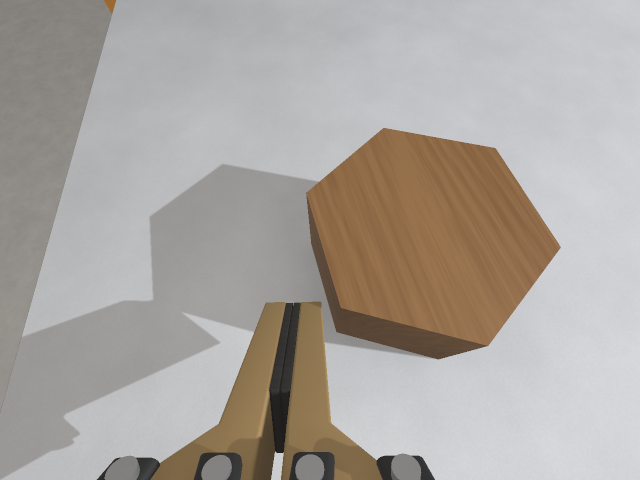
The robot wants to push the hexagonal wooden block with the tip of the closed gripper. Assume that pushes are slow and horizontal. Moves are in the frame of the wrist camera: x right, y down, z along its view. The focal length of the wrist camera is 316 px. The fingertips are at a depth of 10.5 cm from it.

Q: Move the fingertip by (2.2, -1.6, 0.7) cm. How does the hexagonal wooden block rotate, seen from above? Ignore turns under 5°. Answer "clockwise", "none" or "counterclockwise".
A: none

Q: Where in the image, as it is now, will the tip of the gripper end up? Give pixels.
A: (358, 277)

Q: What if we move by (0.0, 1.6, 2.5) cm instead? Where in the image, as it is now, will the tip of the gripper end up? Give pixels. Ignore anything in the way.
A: (299, 349)

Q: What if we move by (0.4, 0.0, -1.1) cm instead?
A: (303, 337)

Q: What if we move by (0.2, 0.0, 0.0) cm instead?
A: (301, 327)
